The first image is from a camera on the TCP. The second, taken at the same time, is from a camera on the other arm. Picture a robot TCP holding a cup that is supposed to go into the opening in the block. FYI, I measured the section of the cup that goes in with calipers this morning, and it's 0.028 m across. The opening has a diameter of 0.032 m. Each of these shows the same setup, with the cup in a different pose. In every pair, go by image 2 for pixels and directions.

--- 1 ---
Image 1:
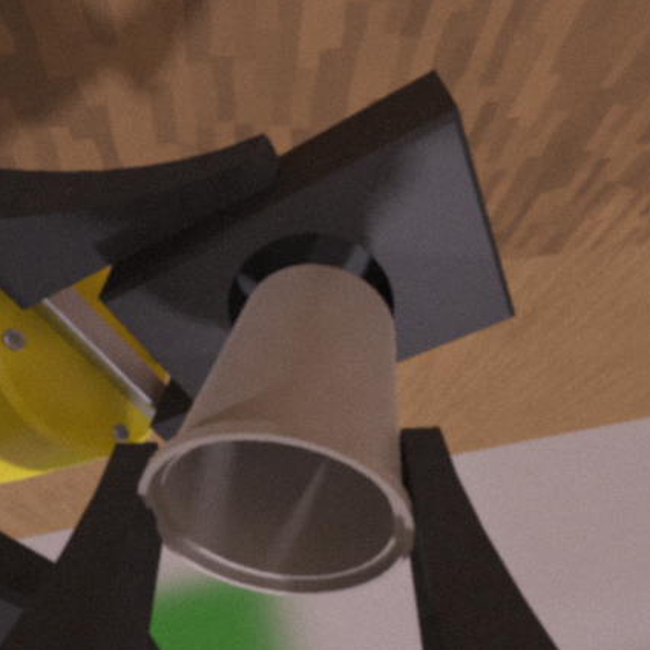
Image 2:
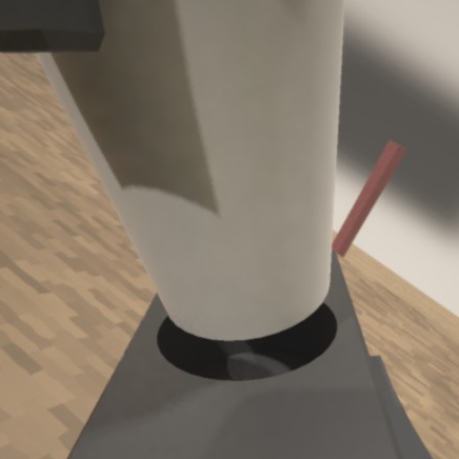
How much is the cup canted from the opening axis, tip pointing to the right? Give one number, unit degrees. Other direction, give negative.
5

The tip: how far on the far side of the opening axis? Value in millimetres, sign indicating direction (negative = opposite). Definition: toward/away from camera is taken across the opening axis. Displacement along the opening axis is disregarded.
0.9

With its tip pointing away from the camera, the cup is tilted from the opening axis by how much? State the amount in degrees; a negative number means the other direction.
7

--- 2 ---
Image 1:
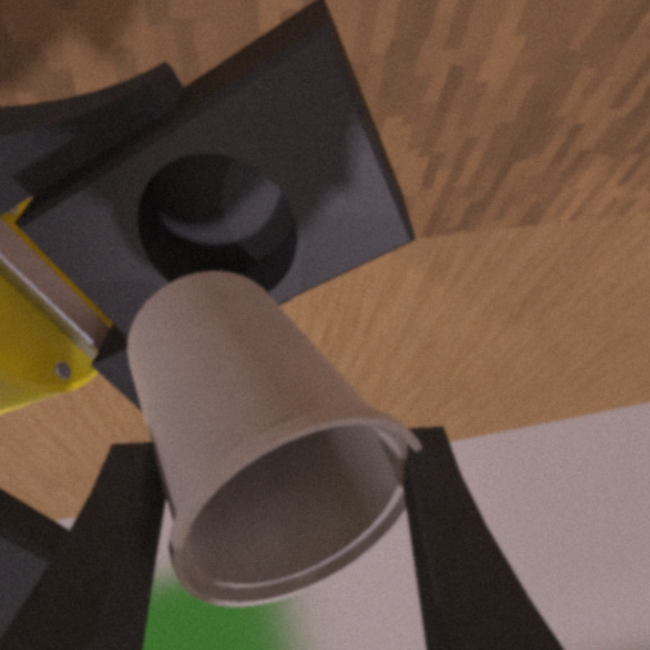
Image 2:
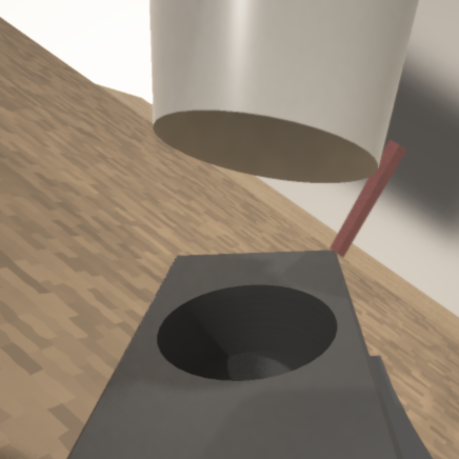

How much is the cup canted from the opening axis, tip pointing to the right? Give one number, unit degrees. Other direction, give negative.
-11

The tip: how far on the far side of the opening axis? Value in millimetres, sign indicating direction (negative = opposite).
-3.6

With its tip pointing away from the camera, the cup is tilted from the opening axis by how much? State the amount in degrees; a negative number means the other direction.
-21
